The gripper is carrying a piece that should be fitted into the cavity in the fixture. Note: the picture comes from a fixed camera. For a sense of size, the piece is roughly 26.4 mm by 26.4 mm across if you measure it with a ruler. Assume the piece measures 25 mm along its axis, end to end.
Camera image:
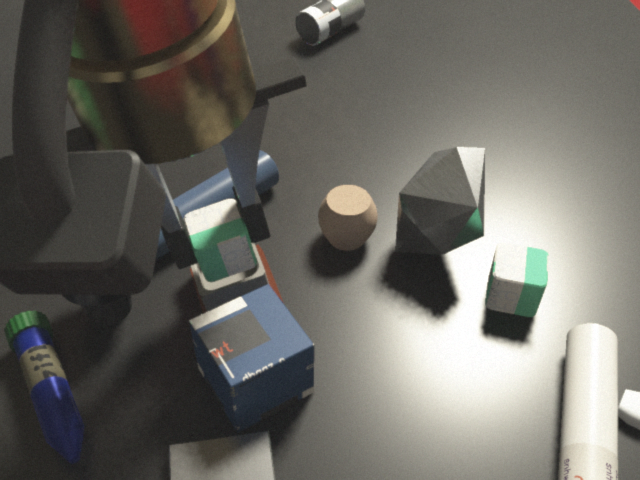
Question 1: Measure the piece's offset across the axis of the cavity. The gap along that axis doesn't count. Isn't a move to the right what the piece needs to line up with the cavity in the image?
No

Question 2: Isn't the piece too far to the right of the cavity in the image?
Yes

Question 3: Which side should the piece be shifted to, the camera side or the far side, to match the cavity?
The far side, 6.1 mm.

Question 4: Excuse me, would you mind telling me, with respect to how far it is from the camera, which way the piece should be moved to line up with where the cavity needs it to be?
Farther from the camera

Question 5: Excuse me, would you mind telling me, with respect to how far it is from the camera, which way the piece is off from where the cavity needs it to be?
Too near the camera
